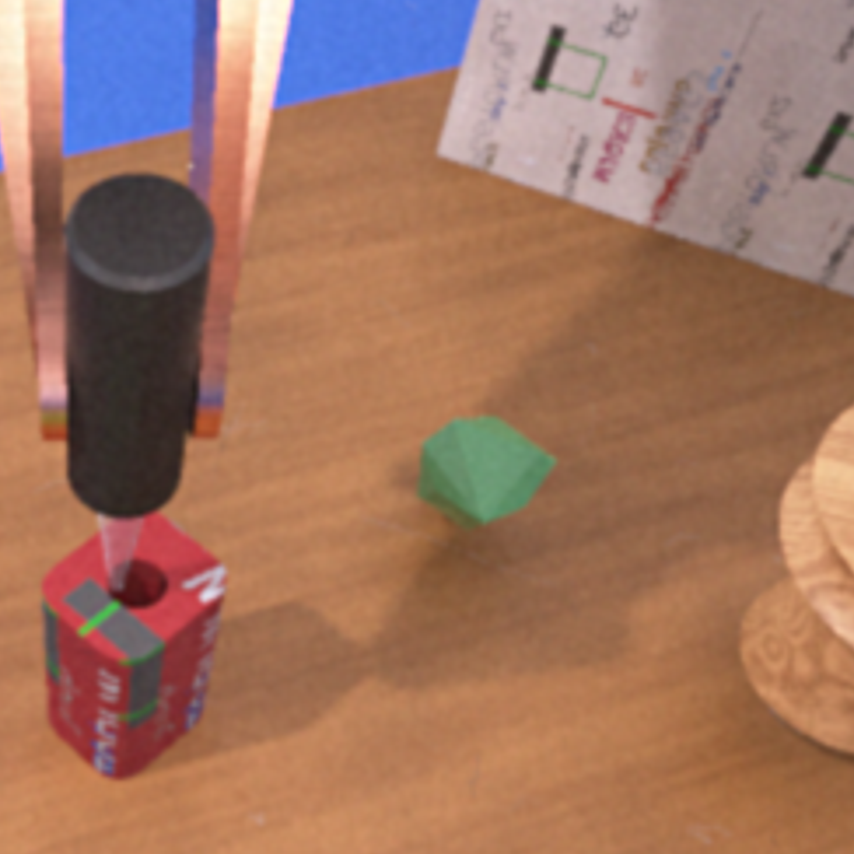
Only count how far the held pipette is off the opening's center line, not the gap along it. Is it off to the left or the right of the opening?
left
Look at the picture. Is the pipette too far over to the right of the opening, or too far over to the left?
left
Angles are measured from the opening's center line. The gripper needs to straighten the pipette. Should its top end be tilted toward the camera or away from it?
away
